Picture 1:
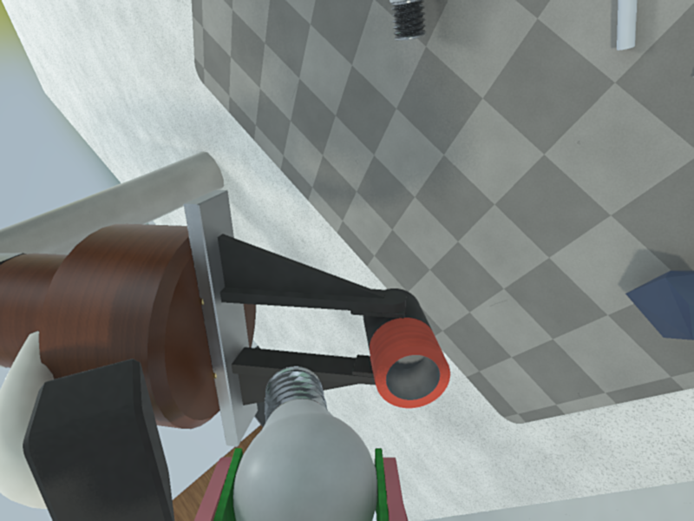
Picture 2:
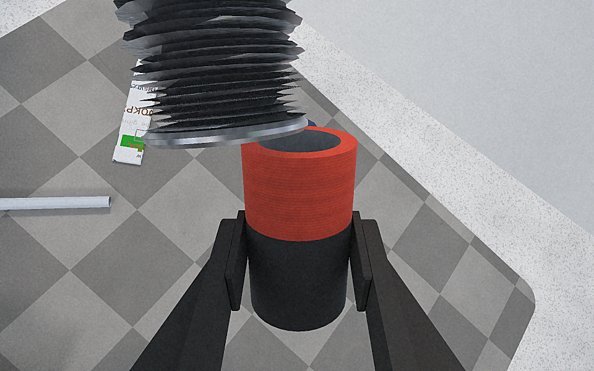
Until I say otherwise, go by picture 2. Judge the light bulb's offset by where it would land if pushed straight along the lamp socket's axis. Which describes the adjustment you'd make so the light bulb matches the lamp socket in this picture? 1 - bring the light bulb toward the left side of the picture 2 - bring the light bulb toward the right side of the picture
2

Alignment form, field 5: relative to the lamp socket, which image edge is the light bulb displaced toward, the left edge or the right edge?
Left edge

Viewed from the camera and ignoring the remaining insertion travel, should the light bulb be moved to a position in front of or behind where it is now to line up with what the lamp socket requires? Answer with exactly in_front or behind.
behind

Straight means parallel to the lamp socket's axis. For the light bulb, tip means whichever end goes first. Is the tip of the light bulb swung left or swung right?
It's swung right.

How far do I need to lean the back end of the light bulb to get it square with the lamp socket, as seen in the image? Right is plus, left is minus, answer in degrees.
5°

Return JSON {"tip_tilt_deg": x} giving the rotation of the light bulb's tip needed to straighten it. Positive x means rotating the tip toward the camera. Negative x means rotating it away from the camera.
{"tip_tilt_deg": -9}

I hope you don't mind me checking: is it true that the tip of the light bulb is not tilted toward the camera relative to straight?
No

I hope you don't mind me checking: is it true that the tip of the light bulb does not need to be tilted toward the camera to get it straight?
Yes
